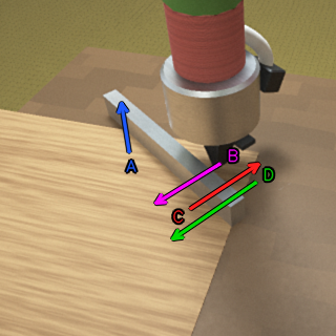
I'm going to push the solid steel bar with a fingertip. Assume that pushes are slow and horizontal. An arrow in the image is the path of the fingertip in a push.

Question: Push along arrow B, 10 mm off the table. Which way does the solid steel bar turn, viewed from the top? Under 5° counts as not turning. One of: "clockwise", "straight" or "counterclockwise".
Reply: clockwise

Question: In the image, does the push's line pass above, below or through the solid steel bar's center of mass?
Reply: Below it

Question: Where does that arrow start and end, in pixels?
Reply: From (219, 164) to (156, 203)
